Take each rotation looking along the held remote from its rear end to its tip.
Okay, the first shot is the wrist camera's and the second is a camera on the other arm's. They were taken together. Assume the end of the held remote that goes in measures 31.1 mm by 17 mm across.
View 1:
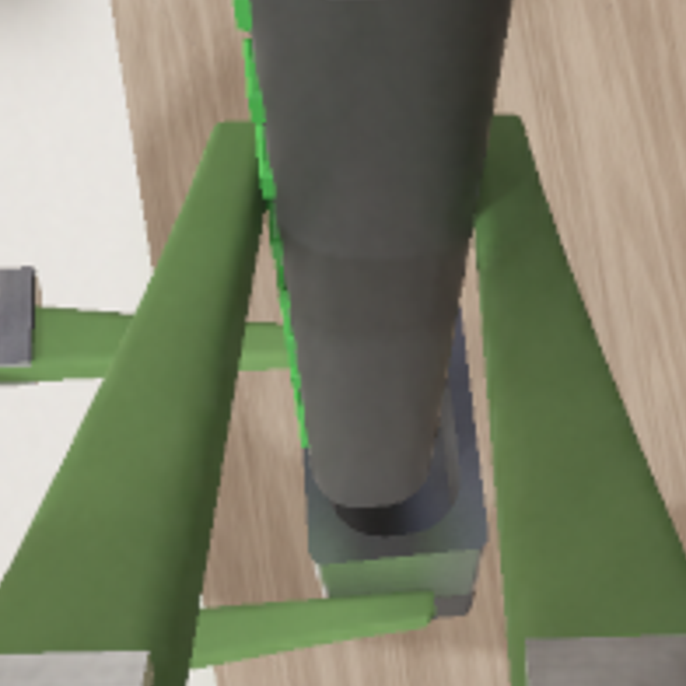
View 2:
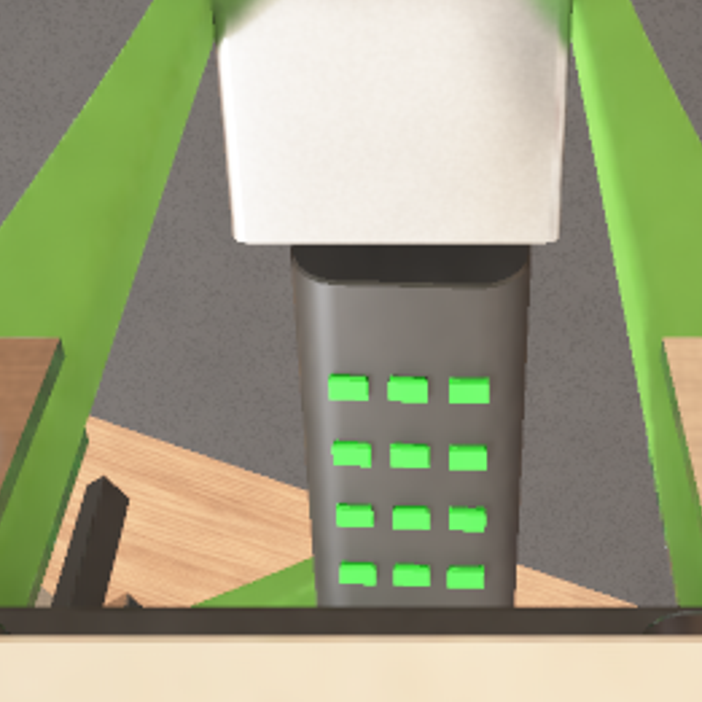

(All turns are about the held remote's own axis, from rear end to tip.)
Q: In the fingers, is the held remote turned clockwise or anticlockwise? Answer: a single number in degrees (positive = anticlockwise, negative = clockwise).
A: 6

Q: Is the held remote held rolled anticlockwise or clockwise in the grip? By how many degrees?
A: anticlockwise, 6 deg
